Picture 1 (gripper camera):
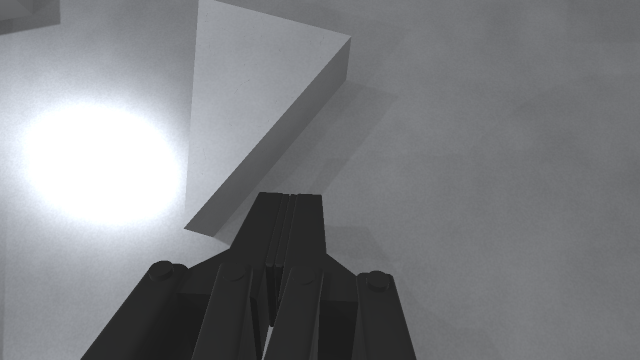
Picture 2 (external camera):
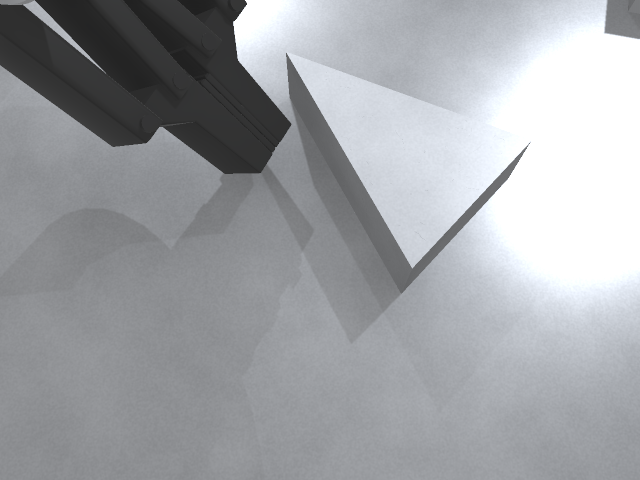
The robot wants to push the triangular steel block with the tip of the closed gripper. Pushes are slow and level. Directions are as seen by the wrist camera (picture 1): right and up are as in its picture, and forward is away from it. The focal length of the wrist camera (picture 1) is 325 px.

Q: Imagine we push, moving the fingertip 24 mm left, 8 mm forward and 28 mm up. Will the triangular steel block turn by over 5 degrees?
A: Yes

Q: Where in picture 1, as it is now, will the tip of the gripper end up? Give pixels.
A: (224, 138)
